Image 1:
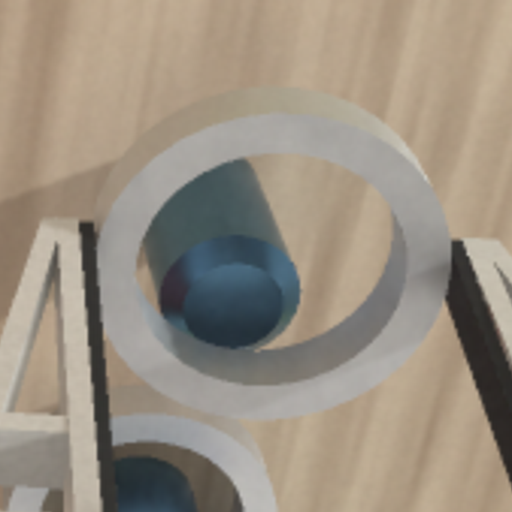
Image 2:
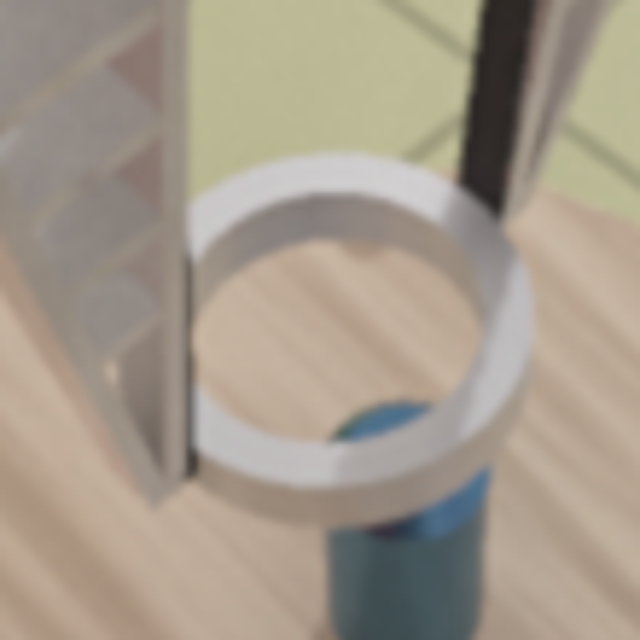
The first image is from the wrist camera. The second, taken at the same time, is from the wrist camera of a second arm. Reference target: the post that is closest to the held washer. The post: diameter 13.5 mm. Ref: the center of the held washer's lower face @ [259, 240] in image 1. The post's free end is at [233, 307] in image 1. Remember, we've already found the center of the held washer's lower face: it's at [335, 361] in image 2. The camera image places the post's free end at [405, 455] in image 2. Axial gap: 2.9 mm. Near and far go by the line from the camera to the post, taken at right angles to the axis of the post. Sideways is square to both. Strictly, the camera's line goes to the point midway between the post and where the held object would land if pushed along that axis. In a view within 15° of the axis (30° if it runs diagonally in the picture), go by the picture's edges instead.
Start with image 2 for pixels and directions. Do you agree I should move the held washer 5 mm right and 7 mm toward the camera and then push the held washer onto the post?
No. Tilt the held washer's back end 2 degrees right, pivoting on its leading end. Then make that move, and guide it straight on.

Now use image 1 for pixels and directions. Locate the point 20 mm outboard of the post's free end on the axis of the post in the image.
[273, 425]

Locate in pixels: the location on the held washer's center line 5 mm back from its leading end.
[268, 266]

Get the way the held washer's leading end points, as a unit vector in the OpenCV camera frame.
[0.08, -0.44, 0.90]

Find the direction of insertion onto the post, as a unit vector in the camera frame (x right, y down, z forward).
[0.04, -0.44, 0.89]

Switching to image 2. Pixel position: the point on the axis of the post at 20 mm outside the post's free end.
[405, 299]

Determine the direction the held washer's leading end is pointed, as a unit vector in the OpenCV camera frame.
[0.02, 0.48, 0.88]

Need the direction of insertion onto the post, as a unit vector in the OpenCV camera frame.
[-0.02, 0.50, 0.86]

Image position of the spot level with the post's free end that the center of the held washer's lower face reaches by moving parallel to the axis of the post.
[336, 382]

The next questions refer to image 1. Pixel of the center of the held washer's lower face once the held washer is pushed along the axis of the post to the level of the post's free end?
[254, 225]
